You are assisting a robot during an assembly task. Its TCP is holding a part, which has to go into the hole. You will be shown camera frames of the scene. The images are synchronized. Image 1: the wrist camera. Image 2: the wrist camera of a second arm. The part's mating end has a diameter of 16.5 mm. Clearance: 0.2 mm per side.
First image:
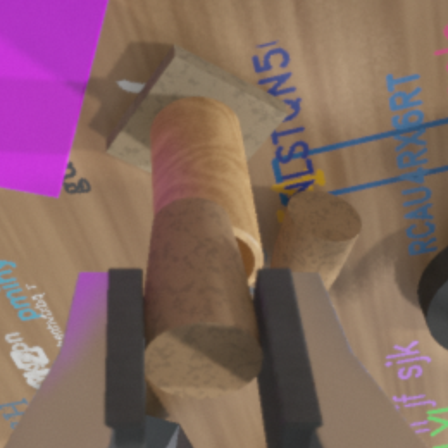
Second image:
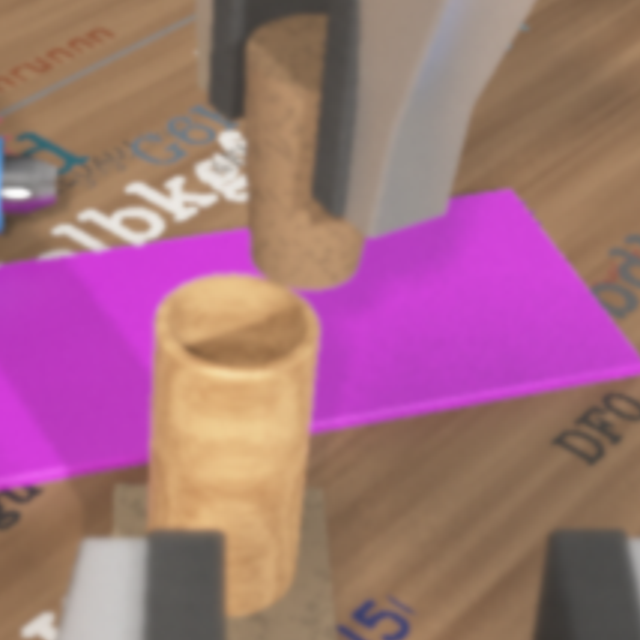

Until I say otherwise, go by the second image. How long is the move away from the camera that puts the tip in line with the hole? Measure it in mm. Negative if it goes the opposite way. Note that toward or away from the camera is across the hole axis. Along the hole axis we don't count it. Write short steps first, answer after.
The second image: tip at (304, 257), hole at (237, 321)
The first image: tip at (191, 226), hole at (208, 264)
Let g be the gap along the axis, d the offset away from the second image's camera, and s the offset to the right in the second image
s ≈ 7.5 mm
In the second image it looks 8.5 mm out along the axis: 0.79 g + 0.61 d - 0.01 s = 8.5
In the first image it looks -6.7 mm out along the axis: 0.72 g - 0.48 d - 0.51 s = -6.7
Solving: g = 2.9 mm, d = 10.3 mm
So: -10.3
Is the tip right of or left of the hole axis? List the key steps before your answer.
Tip at (304, 257), hole at (237, 321)
Gap along the axis ≈ 2.8 mm
Pushed straight in, it lands at (303, 275)
Its miss has a component of 61.8 px right
Scale that way ≈ 8.21 px/mm
Offset = 61.8 / 8.21 = 7.5 mm
So: right
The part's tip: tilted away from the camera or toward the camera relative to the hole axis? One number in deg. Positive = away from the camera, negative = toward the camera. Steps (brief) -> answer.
Tip at (304, 257)
10 mm back along its center line: (311, 189)
If it were straight, that would be at (311, 189)
The difference has a component of 0.0 px away from the camera
At about 4.67 px/mm, that's 0.0 / 4.67 = 0.0 mm
Its tail end leans asin(0.0 / 10) = 0° that way
So: 0
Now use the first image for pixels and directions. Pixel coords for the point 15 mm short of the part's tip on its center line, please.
(196, 291)
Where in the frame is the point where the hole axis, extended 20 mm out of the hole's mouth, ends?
(218, 352)
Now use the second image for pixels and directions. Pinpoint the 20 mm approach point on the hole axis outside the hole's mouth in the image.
(246, 182)
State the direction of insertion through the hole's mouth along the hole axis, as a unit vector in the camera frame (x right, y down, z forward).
[-0.05, 0.79, 0.61]
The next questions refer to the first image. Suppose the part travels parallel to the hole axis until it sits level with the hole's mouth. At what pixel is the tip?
(190, 215)
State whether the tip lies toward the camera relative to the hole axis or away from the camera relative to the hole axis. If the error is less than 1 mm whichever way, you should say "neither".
toward
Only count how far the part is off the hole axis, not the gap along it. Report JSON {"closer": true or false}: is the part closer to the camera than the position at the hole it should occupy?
{"closer": true}
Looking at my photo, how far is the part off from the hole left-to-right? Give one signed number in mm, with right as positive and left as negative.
-2.5 mm
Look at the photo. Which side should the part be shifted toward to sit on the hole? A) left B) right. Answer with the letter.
B
